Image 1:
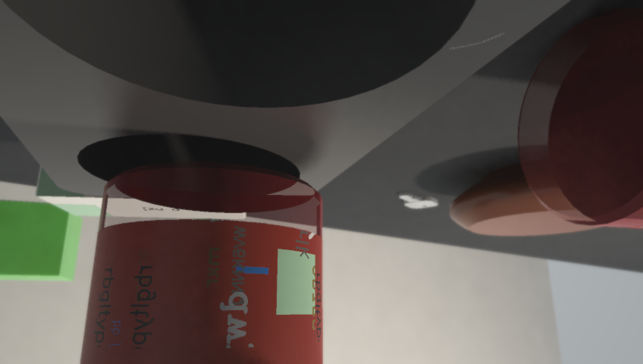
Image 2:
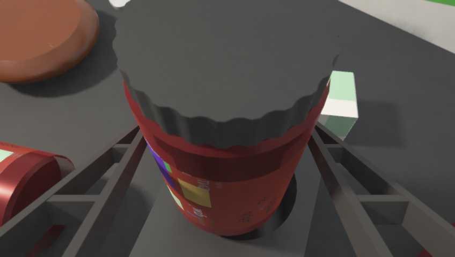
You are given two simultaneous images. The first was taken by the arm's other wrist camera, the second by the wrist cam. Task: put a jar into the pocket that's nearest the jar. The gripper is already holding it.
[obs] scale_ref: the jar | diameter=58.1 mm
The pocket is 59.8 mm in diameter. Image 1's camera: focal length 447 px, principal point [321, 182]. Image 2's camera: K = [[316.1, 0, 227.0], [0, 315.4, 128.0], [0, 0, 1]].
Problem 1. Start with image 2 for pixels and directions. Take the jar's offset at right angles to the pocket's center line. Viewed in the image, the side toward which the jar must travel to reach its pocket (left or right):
Right
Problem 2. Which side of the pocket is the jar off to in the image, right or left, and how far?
Left, 7.0 mm
